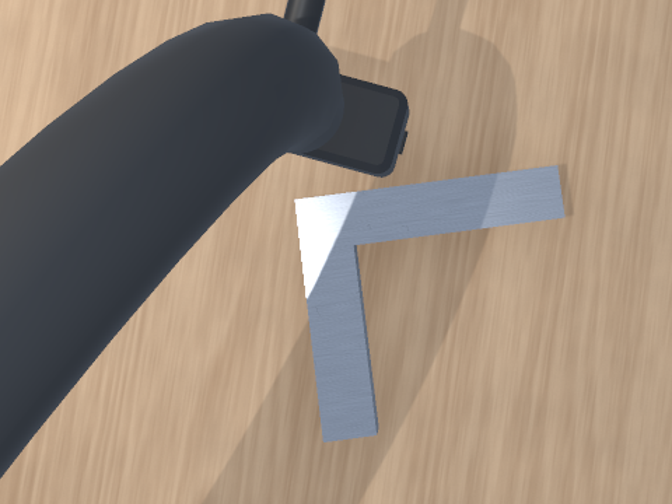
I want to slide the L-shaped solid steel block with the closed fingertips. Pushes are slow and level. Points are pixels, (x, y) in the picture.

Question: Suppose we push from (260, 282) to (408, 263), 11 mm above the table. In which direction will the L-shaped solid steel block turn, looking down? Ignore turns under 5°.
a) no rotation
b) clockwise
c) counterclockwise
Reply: a
